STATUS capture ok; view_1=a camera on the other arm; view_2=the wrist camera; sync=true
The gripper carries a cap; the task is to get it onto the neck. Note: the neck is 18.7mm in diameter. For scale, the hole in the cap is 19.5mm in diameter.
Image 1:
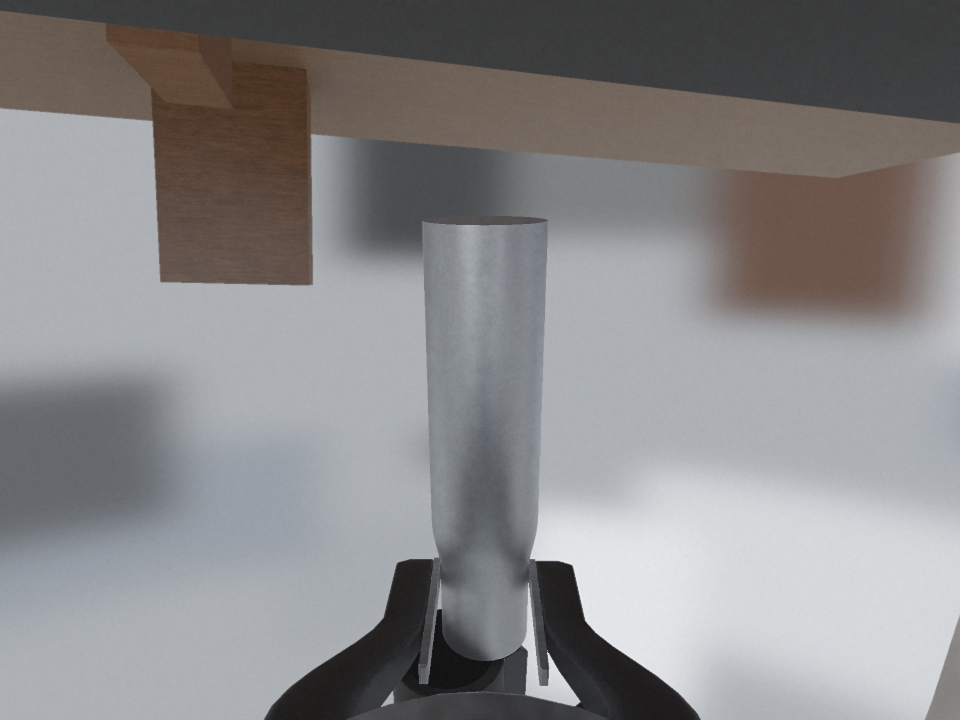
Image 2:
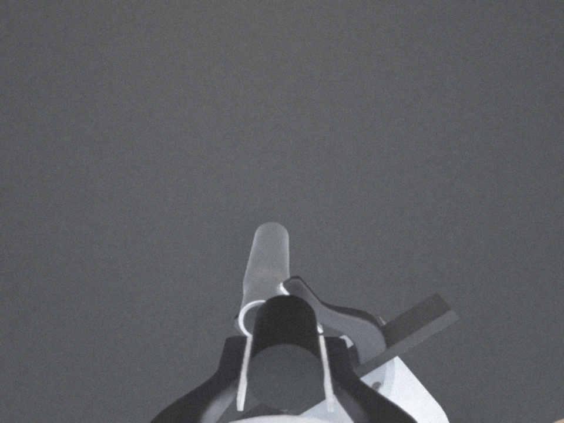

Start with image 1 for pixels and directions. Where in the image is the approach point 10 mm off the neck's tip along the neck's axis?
(484, 663)

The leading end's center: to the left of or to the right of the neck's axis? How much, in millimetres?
Left, 8 mm

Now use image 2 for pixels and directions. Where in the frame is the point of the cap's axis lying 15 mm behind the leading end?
(285, 346)

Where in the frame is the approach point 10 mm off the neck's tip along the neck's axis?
(260, 338)

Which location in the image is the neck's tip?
(262, 321)

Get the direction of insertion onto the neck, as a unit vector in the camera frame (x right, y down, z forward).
[0.01, -0.30, 0.95]

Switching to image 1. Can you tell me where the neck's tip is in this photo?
(484, 628)

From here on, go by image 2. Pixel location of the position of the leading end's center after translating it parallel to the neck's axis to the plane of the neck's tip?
(285, 320)

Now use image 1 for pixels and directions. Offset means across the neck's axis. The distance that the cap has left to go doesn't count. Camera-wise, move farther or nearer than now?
Farther

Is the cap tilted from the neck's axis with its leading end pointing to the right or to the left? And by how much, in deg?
Right, 1 degree

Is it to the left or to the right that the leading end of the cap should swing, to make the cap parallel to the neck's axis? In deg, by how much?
Left, 1 degree

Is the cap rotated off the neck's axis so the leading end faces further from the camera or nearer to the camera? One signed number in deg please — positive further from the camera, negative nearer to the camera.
-2

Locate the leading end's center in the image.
(448, 649)

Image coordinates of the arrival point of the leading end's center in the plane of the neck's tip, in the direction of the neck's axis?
(448, 646)

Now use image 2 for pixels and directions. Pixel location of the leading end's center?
(285, 321)

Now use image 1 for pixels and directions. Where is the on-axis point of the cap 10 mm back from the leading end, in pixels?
(448, 684)

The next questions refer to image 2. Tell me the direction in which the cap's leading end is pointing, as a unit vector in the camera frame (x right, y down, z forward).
[0.01, -0.26, 0.96]

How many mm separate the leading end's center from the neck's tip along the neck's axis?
1 mm

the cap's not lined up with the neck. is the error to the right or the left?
to the right

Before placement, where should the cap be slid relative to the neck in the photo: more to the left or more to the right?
It should be slid more to the left.
